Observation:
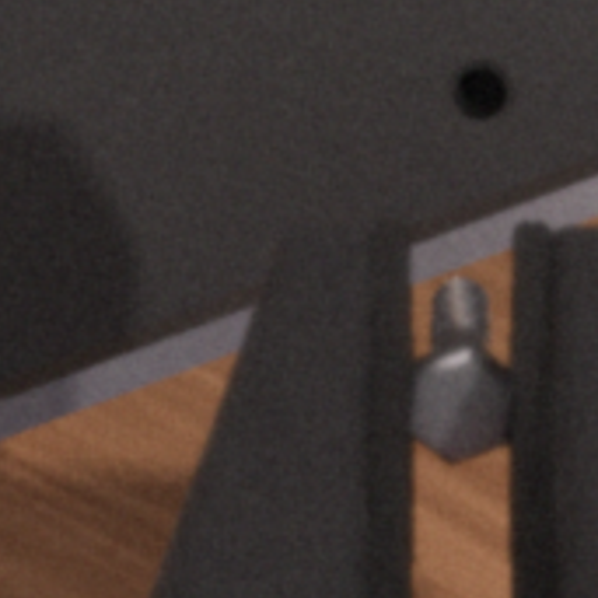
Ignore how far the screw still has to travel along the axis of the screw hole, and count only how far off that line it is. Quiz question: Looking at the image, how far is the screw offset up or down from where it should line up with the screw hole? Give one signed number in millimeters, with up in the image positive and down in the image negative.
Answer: +0.7 mm

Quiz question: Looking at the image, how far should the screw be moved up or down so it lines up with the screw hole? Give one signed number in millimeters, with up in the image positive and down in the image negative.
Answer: -0.7 mm
